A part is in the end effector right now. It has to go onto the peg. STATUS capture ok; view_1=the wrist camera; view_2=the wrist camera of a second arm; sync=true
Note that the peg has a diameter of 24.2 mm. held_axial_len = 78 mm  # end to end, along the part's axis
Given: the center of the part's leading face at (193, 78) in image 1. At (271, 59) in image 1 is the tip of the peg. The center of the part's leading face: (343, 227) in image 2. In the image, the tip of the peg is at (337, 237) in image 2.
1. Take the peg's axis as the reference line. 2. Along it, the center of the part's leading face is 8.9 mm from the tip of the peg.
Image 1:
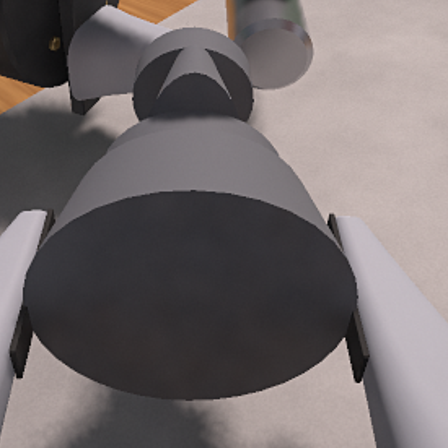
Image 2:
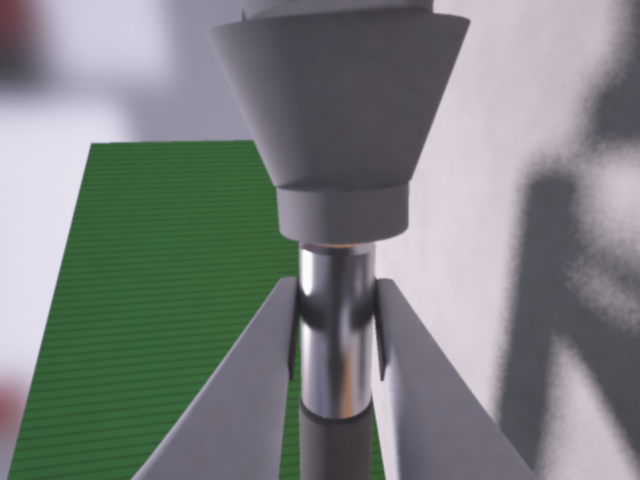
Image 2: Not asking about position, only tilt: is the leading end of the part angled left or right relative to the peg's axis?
Right
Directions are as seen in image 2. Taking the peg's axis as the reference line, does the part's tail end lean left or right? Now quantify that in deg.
Left, 3 degrees
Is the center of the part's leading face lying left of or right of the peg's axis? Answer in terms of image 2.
Right
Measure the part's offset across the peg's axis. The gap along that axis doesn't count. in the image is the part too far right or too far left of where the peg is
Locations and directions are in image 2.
too far right
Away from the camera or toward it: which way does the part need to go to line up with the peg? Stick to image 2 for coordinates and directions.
away
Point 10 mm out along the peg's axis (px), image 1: (274, 79)
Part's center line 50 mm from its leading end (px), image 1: (191, 203)
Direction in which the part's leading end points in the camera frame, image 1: [0.00, -0.62, 0.79]
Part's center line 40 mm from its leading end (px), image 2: (338, 51)
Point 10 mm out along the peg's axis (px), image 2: (337, 206)
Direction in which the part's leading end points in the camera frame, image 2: [0.04, 0.97, 0.26]
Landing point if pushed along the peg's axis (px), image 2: (343, 261)
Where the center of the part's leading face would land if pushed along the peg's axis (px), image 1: (193, 61)
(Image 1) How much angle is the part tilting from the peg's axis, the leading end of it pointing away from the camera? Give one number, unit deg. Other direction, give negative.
2
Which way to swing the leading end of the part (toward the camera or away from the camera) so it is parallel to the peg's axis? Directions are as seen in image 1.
Toward
